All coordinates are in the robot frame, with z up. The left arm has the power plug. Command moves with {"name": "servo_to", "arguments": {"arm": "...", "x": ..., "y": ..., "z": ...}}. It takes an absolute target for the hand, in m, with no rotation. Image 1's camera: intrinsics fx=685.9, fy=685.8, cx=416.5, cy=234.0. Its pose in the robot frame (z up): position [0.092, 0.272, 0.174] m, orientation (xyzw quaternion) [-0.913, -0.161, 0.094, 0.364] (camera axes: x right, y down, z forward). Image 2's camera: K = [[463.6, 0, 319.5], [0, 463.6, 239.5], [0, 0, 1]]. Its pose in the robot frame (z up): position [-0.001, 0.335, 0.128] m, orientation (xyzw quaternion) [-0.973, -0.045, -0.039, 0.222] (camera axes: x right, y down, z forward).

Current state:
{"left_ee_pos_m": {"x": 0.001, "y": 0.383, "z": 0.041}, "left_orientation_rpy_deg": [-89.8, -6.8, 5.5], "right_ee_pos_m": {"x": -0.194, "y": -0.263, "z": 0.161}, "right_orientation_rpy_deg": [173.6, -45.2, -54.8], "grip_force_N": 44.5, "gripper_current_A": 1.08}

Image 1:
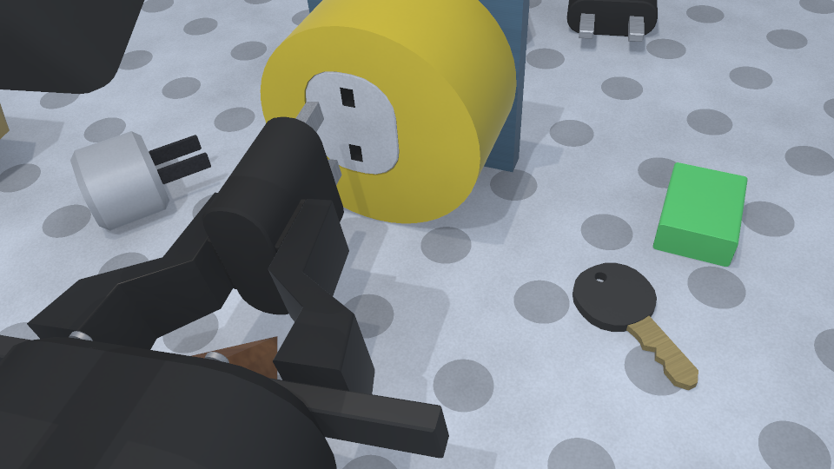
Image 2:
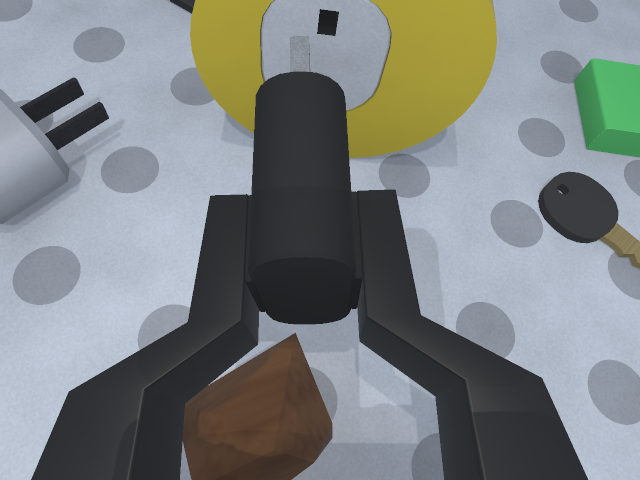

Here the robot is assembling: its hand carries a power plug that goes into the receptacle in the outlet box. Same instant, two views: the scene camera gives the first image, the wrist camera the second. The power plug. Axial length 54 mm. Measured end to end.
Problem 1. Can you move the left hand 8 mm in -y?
{"name": "servo_to", "arguments": {"arm": "left", "x": 0.001, "y": 0.375, "z": 0.041}}
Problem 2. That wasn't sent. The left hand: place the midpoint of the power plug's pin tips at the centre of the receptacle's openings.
{"name": "servo_to", "arguments": {"arm": "left", "x": 0.005, "y": 0.393, "z": 0.040}}
